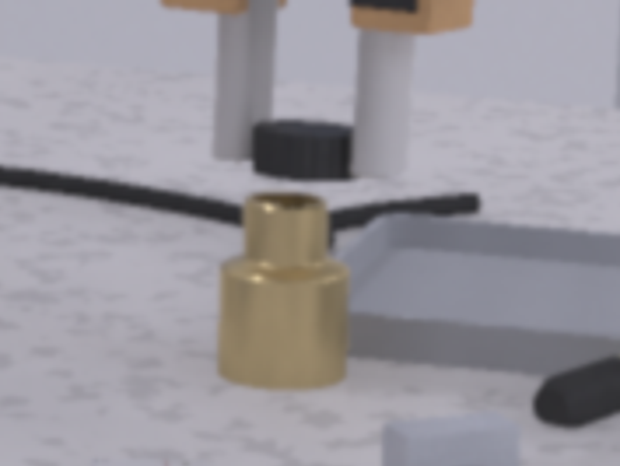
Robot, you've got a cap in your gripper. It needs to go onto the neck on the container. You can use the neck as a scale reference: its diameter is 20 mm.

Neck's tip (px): [286, 199]
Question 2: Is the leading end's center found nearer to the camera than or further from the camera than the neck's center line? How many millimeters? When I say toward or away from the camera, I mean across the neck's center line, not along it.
Hard to tell from this view: somewhere between 16.0 mm nearer and 1.0 mm further. A closer look or another angle would help.
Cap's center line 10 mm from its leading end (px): [308, 131]
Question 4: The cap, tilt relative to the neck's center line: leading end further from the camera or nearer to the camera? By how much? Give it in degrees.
Nearer, 2°
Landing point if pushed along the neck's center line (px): [306, 201]
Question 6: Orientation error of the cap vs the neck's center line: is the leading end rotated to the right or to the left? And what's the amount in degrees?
Left, 1°
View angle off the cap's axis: 81°
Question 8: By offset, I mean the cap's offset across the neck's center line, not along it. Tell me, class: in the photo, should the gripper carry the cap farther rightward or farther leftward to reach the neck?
It should carry it farther leftward.
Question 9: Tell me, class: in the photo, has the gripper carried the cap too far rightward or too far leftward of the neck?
It has carried it too far rightward.
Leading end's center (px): [307, 173]
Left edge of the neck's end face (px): [246, 197]
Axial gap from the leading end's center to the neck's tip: 6.6 mm
